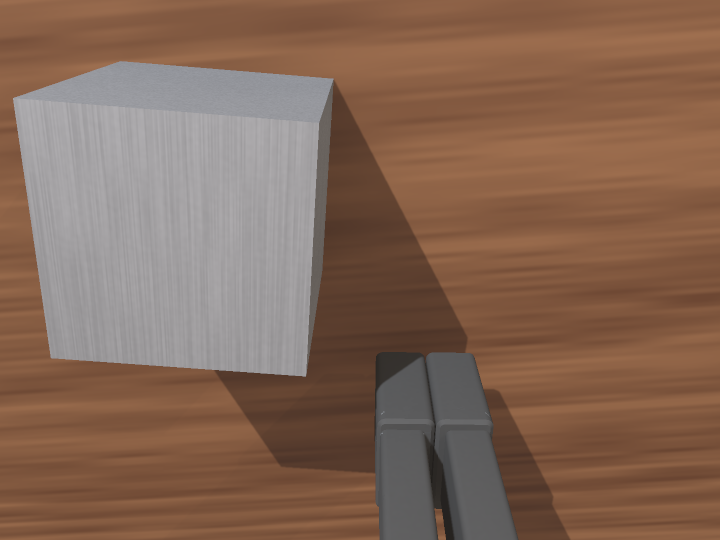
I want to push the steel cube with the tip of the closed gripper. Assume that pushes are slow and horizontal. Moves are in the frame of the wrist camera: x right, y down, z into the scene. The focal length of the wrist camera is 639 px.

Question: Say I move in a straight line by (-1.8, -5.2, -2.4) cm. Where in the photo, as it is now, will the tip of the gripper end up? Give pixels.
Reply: (304, 34)

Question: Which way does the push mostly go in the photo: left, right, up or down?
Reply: up

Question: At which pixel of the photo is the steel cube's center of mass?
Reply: (205, 205)

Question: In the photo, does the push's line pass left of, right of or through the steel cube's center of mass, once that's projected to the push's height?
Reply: Right of it

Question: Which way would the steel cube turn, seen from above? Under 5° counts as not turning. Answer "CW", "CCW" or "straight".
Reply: CCW
